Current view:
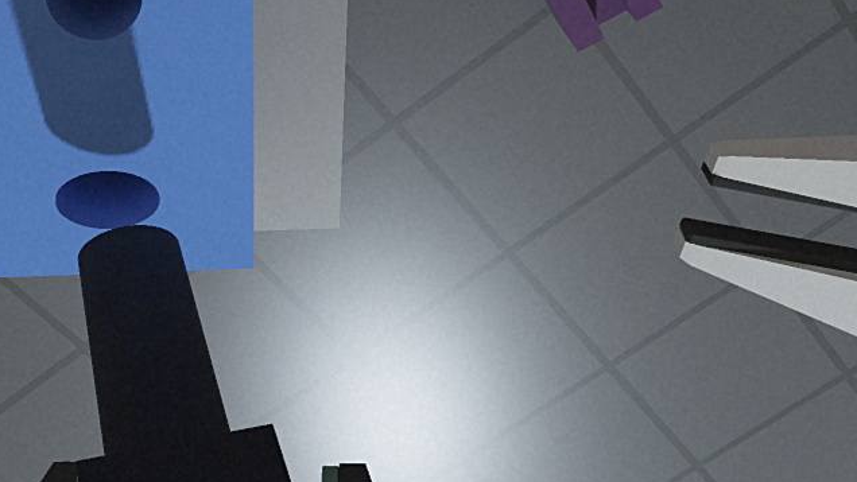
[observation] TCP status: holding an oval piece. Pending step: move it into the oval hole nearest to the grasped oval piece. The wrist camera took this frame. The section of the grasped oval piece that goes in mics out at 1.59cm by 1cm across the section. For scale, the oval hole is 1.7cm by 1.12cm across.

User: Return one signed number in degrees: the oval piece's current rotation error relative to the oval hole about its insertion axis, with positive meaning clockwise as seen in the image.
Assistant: -2.1
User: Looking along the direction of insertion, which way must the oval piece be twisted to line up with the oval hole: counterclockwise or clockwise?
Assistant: clockwise
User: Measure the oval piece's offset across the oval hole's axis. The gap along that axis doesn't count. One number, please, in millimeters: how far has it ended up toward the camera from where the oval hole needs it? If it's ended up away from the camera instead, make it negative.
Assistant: -1 mm
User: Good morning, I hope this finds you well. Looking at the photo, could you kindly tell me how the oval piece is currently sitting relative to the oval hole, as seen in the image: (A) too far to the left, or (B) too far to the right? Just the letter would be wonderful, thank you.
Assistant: B
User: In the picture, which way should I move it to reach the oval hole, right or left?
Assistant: left
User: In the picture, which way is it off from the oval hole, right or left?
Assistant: right
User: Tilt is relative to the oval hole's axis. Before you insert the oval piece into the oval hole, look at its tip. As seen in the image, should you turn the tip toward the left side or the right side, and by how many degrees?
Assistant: The right side, 9.2 degrees
